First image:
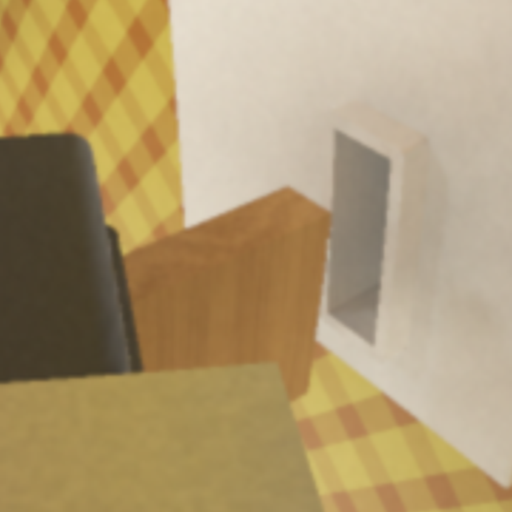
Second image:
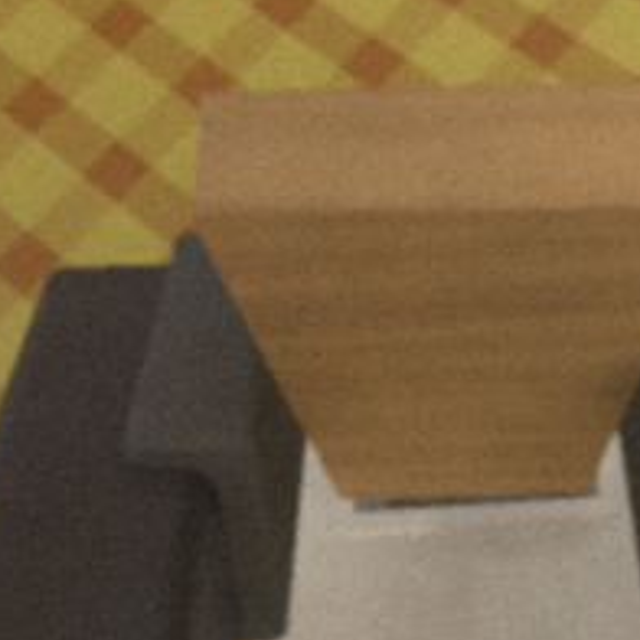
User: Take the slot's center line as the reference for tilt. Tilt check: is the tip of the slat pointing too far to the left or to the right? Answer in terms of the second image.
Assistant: left
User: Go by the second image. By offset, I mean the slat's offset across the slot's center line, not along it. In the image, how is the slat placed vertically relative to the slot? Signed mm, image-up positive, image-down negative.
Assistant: -2 mm
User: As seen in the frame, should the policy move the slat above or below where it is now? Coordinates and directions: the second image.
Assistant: Above
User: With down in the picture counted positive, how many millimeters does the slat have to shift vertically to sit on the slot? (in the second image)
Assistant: -2 mm
